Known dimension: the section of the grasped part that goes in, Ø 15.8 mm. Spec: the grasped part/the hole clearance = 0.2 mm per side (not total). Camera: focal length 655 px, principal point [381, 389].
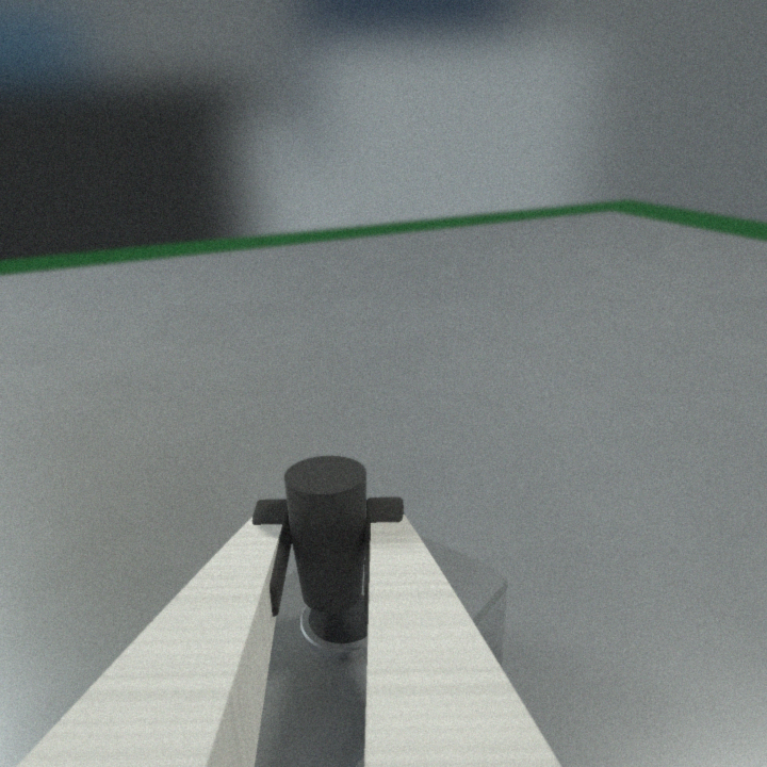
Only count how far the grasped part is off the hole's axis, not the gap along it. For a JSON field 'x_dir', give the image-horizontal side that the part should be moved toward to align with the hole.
right

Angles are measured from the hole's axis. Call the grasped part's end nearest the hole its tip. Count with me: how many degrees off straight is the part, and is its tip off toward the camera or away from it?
4 degrees, toward the camera.

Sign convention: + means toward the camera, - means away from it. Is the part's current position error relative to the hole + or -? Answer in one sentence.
The error is +.

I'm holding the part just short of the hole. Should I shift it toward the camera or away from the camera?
I should shift it away from the camera.

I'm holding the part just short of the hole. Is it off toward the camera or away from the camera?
It's off toward the camera.
